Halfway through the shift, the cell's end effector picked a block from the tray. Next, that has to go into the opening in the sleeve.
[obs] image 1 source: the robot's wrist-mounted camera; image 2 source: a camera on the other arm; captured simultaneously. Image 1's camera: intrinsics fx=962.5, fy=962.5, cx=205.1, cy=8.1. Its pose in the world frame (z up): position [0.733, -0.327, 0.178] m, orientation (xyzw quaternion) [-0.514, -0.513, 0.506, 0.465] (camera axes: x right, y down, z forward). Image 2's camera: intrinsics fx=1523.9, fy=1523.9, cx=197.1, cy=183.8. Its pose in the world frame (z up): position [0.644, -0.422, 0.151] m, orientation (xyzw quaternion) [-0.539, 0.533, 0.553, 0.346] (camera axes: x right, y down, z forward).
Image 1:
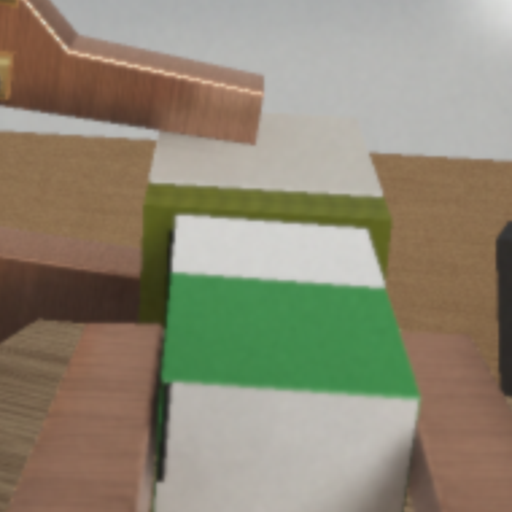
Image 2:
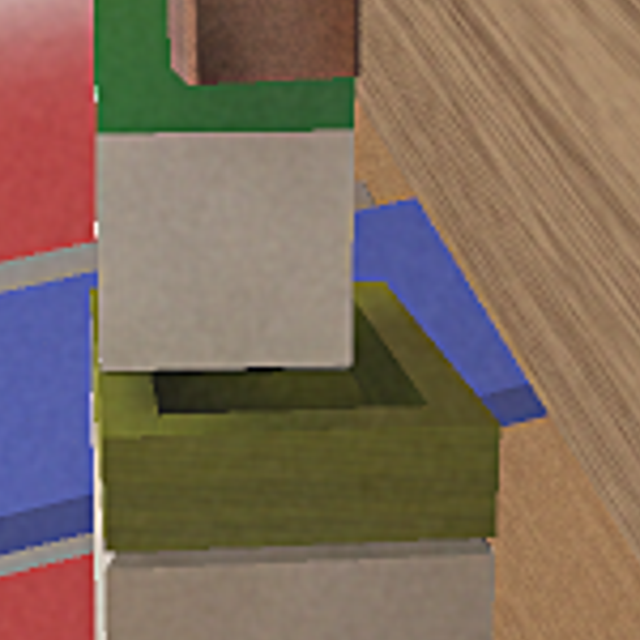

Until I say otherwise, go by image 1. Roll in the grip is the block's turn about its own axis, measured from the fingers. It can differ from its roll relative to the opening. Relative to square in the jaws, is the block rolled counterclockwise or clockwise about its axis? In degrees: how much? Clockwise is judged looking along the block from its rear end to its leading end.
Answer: Clockwise, 3 degrees
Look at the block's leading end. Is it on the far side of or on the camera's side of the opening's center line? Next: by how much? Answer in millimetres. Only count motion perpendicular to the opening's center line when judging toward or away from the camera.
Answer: Camera's side, 4 mm
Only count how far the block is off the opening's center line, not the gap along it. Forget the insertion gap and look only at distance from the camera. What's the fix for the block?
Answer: Move it away from the camera.
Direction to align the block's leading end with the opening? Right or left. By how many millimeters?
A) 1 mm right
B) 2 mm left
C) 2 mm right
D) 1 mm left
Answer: D
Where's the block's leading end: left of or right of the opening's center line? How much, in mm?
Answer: Right, 1 mm
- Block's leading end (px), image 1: [266, 274]
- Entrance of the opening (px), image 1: [261, 293]
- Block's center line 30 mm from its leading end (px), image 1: [281, 431]
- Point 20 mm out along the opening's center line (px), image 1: [266, 388]
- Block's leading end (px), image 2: [210, 318]
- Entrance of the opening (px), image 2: [266, 346]
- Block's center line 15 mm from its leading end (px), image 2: [210, 95]
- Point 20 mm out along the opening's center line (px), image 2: [268, 49]
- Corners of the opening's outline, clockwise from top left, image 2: [136, 299], [350, 294], [429, 406], [158, 415]
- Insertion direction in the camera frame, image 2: [0.00, 0.98, 0.20]
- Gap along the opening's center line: 2 mm
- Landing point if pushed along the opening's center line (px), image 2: [210, 347]
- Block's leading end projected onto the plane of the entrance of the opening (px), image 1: [266, 267]
